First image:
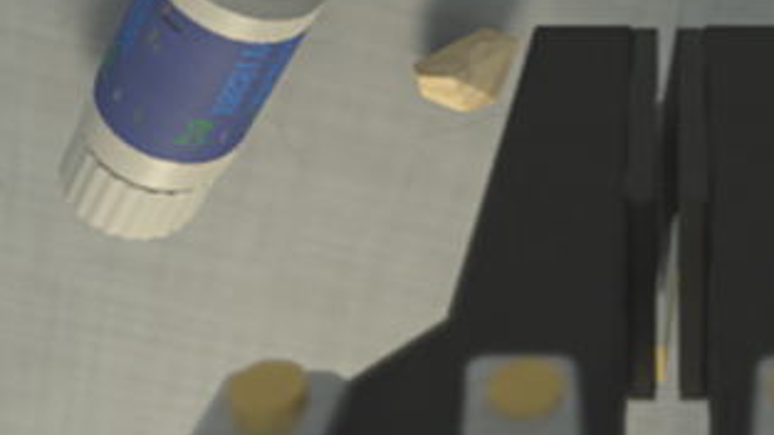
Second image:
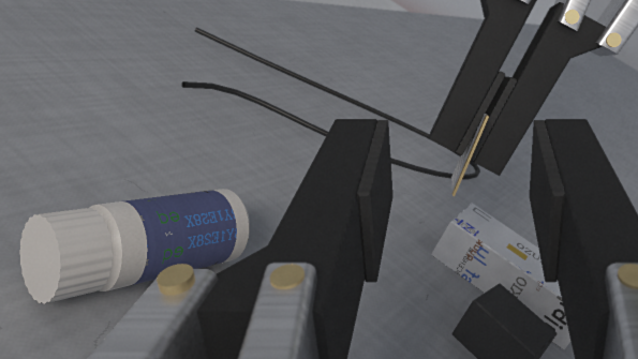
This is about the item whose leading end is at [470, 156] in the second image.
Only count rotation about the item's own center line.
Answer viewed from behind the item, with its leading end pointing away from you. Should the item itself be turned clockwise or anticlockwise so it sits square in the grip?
anticlockwise

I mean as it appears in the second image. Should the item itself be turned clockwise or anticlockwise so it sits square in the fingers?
clockwise
